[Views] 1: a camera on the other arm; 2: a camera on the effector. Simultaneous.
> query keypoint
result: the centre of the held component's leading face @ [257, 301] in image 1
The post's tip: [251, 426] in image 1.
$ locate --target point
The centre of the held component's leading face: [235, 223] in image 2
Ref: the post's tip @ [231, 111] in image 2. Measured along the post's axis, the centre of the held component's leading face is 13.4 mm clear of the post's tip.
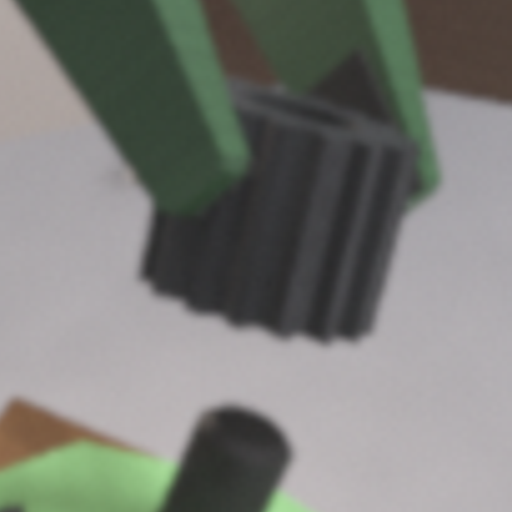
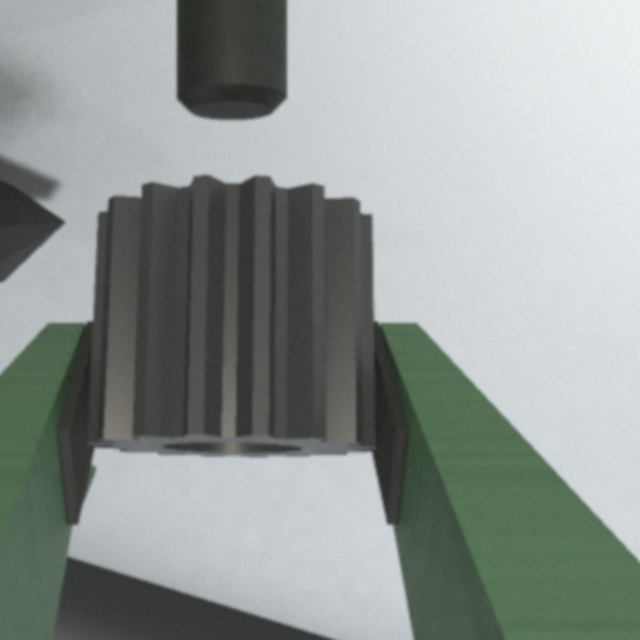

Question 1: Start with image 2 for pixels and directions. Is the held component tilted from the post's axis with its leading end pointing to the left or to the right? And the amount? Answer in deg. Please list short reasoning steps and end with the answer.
Leading end at [235, 223]
20 mm back along its center line: [232, 412]
If it were straight, that would be at [235, 413]
The difference has a component of 3.0 px to the left
At about 9.68 px/mm, that's 3.0 / 9.68 = 0.3 mm
Its back end leans asin(0.3 / 20) = 1° that way, so its leading end points to the right
=> 1° right
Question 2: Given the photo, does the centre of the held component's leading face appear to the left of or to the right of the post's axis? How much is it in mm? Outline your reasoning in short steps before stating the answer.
Leading end at [235, 223], post at [231, 111]
Gap along the axis ≈ 13.4 mm
Pushed straight on, it lands at [235, 96]
Its miss has a component of 3.5 px to the right
Scale that way ≈ 9.18 px/mm
Offset = 3.5 / 9.18 = 0.4 mm
=> 0.4 mm right
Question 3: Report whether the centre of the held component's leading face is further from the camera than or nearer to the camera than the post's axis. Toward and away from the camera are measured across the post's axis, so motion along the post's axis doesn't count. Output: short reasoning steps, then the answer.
Image 2: leading end at [235, 223], post at [231, 111]
Image 1: leading end at [257, 301], post at [251, 426]
Let g be the gap along the axis, d the offset away from image 2's camera, and s the offset to the right in image 2
s ≈ 0.4 mm
In image 2 it looks 11.5 mm out along the axis: 0.98 g + 0.22 d = 11.5
In image 1 it looks -5.5 mm across the axis (right is positive): 0.8 d + 0.61 s = -5.5
Solving: g = 13.3 mm, d = -7.2 mm
=> nearer
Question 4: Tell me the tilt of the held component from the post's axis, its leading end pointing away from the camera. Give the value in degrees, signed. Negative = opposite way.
12
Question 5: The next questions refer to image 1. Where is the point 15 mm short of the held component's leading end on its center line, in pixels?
[285, 182]
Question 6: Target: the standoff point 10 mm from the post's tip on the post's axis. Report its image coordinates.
[282, 358]
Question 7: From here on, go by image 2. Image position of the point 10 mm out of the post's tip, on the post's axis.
[231, 200]
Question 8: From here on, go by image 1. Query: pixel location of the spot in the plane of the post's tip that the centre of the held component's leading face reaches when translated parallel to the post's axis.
[216, 393]
